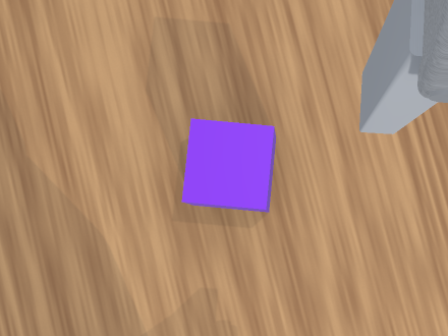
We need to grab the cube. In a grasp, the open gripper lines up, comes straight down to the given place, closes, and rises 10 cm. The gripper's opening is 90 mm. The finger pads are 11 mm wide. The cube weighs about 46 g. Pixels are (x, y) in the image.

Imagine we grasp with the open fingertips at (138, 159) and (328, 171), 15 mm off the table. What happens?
It's held firmly, and lifts cleanly.
